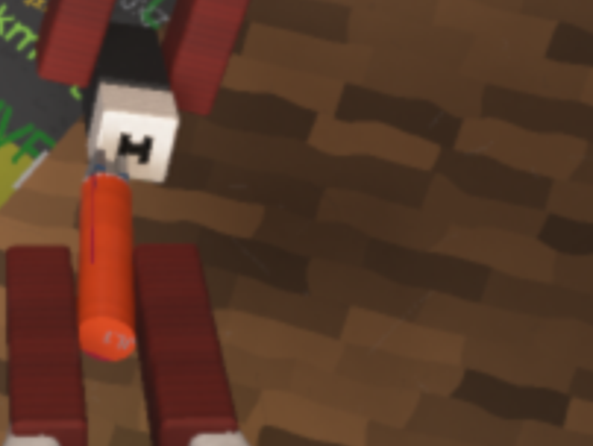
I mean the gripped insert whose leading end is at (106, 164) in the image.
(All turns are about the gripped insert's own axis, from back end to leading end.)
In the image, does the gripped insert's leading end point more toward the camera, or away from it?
away
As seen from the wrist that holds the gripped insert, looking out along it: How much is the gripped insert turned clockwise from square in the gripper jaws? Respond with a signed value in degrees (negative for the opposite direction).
+19.9
